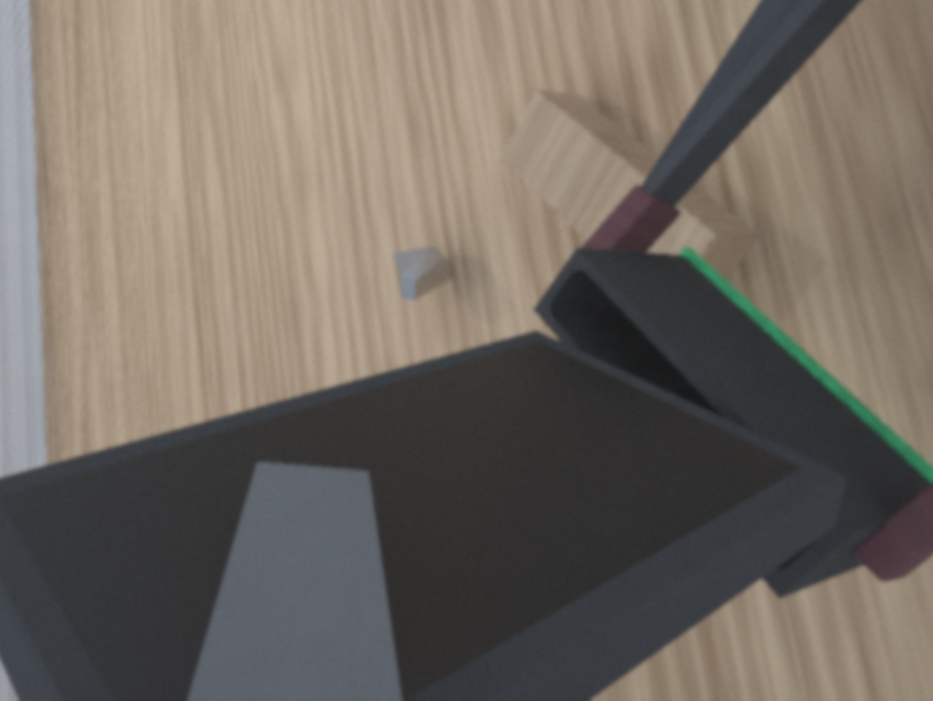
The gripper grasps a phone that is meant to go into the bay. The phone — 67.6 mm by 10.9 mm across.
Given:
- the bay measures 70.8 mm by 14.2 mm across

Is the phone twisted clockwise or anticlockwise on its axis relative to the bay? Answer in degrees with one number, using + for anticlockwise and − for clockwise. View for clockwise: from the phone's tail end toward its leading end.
23

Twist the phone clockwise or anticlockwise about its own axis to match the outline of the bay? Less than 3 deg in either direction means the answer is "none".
clockwise

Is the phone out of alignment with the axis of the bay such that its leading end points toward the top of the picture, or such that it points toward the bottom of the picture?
up

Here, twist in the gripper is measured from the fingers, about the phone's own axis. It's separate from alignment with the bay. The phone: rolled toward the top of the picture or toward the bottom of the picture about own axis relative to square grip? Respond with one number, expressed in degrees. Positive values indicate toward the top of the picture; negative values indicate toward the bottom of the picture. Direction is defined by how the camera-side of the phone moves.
0

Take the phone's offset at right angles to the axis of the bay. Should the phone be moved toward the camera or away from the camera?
away from the camera

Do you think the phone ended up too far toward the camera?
Yes

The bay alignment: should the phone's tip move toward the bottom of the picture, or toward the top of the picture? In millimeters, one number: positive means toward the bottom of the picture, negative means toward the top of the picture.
-2.5

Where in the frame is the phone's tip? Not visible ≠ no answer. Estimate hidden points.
[662, 415]

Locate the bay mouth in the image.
[665, 402]

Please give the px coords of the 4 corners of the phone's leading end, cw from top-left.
[536, 331], [844, 476], [831, 526], [530, 370]

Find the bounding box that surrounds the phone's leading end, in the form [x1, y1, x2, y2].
[530, 331, 844, 526]

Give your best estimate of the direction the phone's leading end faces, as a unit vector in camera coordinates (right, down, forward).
[0.80, -0.09, 0.60]

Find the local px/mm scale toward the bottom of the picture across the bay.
5.0

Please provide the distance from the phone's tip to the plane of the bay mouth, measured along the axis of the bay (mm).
7.1 mm

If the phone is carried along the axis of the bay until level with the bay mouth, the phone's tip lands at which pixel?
[682, 412]
